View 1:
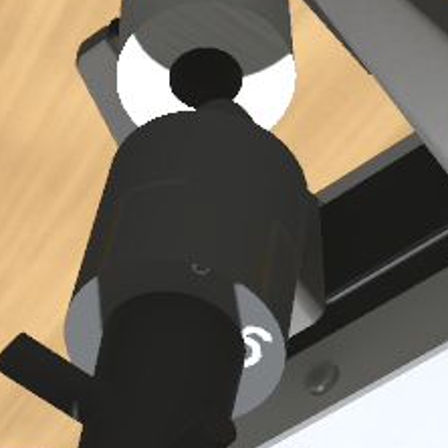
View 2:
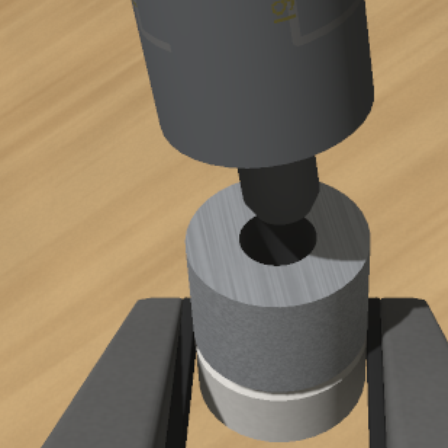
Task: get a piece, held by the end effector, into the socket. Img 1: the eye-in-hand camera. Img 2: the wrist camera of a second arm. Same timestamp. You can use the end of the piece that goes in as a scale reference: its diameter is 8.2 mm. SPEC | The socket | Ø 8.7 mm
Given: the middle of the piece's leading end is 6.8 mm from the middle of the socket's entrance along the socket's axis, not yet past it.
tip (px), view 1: (224, 121)
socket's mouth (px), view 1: (205, 79)
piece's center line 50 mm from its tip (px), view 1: (152, 440)
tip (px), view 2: (283, 206)
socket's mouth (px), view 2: (278, 237)
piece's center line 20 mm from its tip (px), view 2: (256, 43)
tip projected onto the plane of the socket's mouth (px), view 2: (284, 251)
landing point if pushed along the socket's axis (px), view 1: (223, 87)
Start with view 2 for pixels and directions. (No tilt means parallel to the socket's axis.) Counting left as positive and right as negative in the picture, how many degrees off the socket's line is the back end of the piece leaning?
6°
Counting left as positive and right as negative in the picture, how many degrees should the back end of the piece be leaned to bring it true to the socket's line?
-6°
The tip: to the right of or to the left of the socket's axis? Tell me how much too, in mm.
right, 0.7 mm
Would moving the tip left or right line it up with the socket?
left
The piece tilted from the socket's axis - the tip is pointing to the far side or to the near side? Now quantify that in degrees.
near side, 5 deg
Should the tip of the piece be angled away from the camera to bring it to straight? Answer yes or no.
yes
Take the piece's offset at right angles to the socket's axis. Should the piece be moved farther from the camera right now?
Yes
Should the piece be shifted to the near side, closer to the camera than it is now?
No
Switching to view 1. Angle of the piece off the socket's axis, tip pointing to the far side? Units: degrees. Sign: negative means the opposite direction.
0
